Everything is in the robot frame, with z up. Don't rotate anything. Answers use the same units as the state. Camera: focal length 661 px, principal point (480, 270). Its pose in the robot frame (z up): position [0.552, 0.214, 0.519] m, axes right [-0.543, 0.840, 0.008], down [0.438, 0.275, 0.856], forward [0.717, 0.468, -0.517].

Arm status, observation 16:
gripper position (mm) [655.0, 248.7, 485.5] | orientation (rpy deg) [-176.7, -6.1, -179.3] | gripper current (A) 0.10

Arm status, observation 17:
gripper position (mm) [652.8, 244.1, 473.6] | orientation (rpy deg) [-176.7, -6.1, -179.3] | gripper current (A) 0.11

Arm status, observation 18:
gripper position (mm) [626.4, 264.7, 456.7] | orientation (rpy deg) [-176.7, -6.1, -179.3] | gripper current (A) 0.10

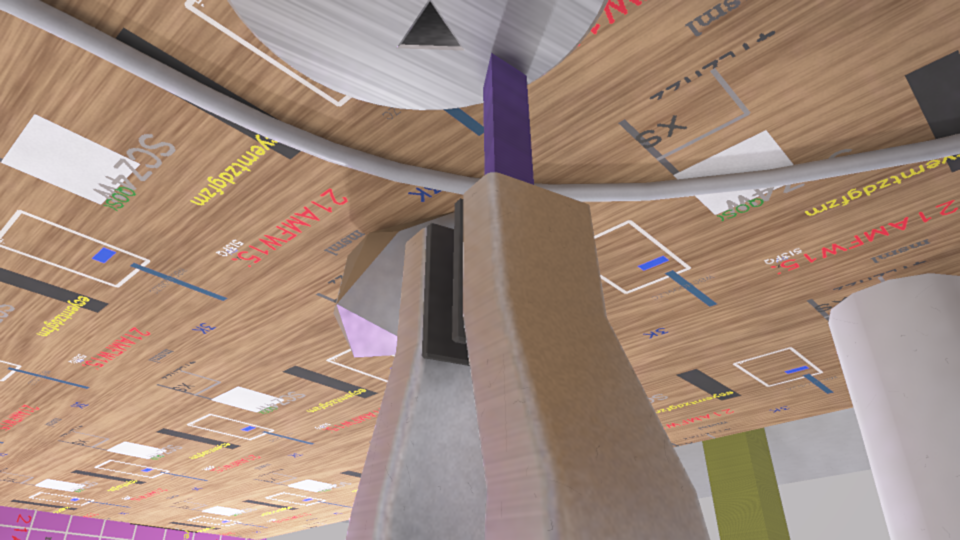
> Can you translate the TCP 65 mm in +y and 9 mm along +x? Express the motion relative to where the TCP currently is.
[9.0, 65.0, 0.0]
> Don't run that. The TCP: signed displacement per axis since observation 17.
[-26.4, 20.6, -16.9]
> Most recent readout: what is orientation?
[-176.7, -6.1, -179.3]
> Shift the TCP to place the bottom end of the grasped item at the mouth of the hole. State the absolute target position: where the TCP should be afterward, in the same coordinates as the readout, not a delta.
[625.7, 248.7, 456.5]
